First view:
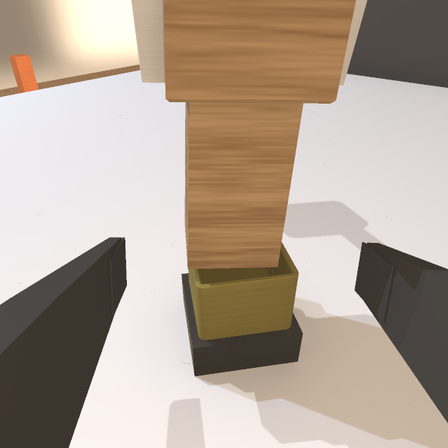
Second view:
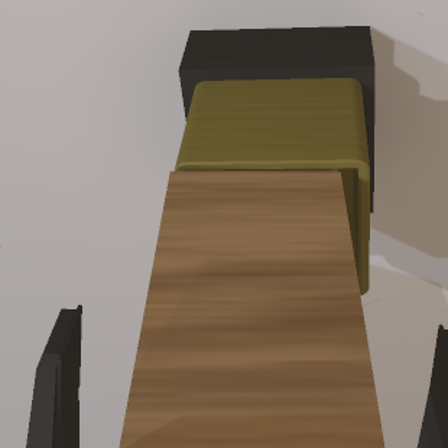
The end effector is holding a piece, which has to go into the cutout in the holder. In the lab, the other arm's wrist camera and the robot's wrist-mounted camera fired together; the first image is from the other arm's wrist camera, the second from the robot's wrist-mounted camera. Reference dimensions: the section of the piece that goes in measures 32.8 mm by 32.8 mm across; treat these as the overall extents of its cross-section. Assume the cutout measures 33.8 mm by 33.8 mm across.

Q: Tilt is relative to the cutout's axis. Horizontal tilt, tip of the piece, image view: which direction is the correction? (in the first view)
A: Right

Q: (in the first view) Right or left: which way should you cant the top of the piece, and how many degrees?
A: Left, 2.9 degrees

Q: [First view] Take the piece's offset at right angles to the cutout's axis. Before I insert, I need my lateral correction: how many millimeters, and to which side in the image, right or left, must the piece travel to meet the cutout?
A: 4 mm, right

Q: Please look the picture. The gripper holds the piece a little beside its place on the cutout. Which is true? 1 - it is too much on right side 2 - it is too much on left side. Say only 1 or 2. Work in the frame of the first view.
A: 2

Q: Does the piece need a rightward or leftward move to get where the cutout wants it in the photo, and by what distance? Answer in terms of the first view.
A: Rightward, 4 mm

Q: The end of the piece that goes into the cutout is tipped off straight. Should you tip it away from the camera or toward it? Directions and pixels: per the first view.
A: away

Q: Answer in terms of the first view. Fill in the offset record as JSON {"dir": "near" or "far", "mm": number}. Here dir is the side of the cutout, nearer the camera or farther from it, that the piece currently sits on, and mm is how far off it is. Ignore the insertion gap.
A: {"dir": "far", "mm": 1}

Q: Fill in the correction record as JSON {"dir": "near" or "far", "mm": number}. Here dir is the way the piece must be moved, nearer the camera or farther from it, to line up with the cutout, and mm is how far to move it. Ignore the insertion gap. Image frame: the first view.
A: {"dir": "near", "mm": 1}

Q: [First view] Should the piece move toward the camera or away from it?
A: toward

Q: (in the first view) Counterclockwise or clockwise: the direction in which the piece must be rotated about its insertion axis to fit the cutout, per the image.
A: counterclockwise

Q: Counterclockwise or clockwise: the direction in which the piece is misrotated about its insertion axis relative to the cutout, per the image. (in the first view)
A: clockwise

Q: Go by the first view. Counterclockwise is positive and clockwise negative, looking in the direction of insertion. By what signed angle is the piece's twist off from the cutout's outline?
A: -4.1°
